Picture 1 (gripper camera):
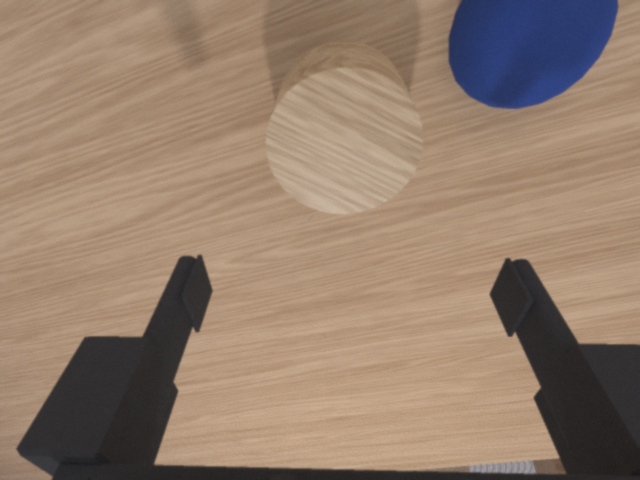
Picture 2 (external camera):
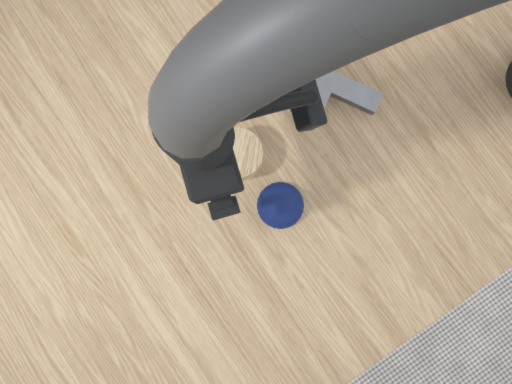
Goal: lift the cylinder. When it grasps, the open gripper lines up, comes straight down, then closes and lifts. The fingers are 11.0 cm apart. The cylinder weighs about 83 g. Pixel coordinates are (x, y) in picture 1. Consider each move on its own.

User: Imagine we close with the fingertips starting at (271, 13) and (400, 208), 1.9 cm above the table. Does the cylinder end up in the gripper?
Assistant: Yes

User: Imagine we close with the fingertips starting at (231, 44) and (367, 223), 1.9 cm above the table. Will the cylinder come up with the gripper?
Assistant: Yes

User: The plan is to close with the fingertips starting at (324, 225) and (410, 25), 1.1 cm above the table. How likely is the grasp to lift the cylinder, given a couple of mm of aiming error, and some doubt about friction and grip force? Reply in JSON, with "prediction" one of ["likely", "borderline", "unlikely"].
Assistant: {"prediction": "likely"}

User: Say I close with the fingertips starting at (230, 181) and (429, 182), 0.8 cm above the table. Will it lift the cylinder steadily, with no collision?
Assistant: No

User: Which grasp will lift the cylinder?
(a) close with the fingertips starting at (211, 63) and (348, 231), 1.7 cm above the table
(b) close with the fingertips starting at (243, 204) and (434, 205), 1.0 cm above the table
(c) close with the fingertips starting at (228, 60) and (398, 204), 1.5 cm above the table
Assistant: (c)
